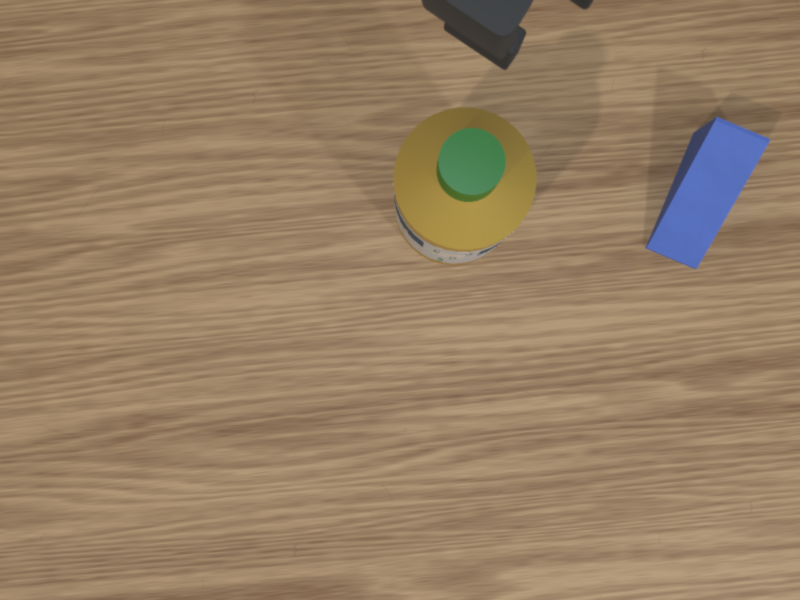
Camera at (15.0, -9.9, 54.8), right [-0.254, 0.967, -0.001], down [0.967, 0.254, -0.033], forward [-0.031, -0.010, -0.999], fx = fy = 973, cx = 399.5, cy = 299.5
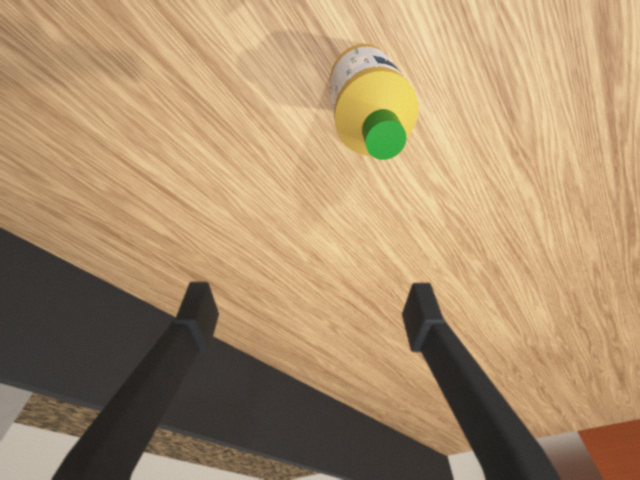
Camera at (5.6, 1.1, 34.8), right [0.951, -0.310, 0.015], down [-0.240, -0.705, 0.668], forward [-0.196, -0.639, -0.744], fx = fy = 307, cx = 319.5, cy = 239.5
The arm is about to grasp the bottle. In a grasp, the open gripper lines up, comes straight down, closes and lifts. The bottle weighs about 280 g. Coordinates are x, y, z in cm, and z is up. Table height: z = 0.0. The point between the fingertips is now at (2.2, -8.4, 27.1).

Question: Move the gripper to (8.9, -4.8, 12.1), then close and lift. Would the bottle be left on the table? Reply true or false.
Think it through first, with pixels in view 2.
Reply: Open fingertips: (331, 59) and (450, 61)
Their height above the table: 12.1 cm
Way in: clear.
Between the pads: nothing. They close 1.8 cm to the side of it.
Answer: true

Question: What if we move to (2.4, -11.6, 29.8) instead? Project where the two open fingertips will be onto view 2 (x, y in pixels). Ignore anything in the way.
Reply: (243, 397) and (434, 396)

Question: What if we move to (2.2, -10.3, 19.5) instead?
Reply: (259, 217) and (383, 218)

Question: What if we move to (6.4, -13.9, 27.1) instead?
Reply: (349, 345) and (505, 345)

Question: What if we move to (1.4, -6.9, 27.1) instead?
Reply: (173, 280) and (378, 281)
